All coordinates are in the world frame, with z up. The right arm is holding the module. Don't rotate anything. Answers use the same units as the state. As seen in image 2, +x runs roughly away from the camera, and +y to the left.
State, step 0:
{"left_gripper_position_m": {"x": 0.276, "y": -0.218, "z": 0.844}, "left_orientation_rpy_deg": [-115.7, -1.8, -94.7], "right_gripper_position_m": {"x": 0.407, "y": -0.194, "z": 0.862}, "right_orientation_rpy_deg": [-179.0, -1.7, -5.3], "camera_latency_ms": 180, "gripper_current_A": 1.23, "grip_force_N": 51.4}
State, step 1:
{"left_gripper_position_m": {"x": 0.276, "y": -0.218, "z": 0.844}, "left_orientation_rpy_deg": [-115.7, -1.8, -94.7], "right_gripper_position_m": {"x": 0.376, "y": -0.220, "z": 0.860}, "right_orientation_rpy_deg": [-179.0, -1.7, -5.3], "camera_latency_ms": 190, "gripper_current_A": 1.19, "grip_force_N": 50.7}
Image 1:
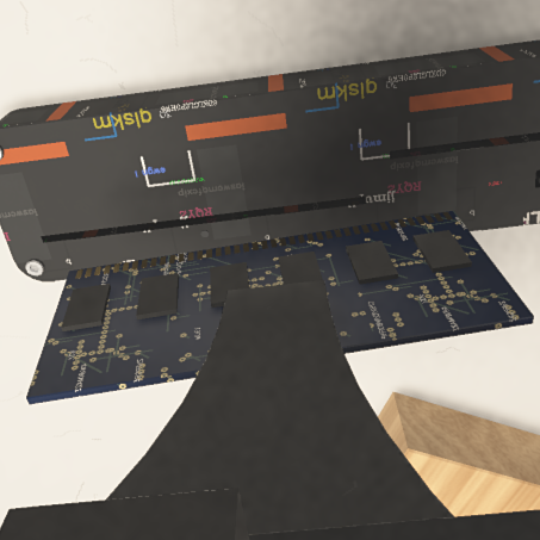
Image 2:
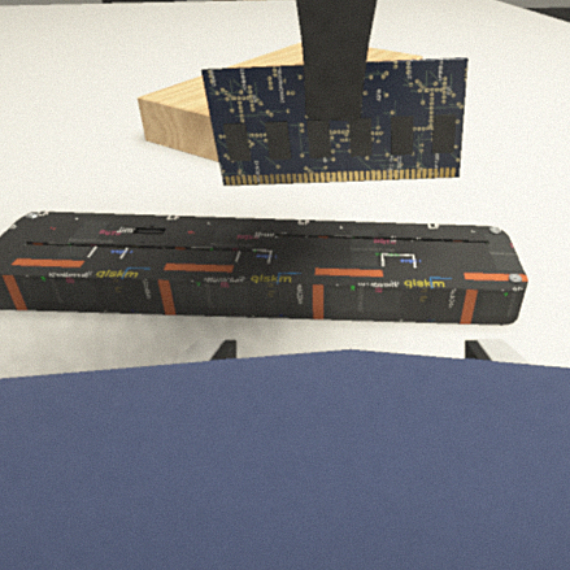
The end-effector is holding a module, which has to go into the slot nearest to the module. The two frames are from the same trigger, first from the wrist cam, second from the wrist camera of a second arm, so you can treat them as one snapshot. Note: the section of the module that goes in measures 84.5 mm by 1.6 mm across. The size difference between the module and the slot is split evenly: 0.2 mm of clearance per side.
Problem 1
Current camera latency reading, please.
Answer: 190 ms

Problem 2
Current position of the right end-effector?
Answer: {"x": 0.376, "y": -0.220, "z": 0.860}

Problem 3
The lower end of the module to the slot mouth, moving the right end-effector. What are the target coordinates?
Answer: {"x": 0.379, "y": -0.237, "z": 0.833}
